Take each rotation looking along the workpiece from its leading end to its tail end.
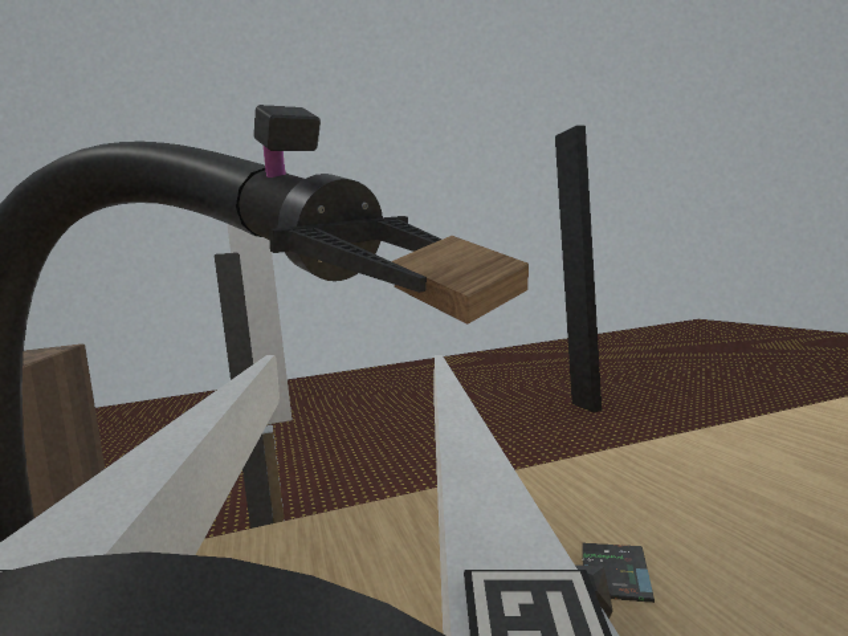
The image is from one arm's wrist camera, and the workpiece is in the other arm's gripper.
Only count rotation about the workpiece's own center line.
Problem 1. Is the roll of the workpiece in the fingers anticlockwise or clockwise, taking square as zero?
Anticlockwise
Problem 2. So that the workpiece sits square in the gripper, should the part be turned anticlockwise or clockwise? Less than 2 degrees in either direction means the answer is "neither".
Clockwise
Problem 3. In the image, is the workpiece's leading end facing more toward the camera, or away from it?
Toward
